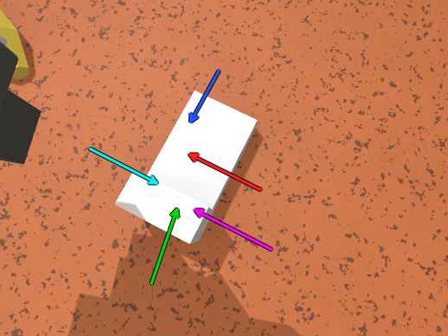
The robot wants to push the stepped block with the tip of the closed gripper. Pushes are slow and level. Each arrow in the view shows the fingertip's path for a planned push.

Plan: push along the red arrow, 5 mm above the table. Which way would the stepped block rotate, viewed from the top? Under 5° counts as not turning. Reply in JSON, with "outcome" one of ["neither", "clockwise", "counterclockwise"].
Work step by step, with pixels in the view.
The push goes from (260, 189) to (190, 154).
In the view, it goes mostly left.
The center of mass is at (189, 174).
The push's line passes above the center of mass.
Pushing left, above the center of mass, turns it counterclockwise.
Answer: {"outcome": "counterclockwise"}
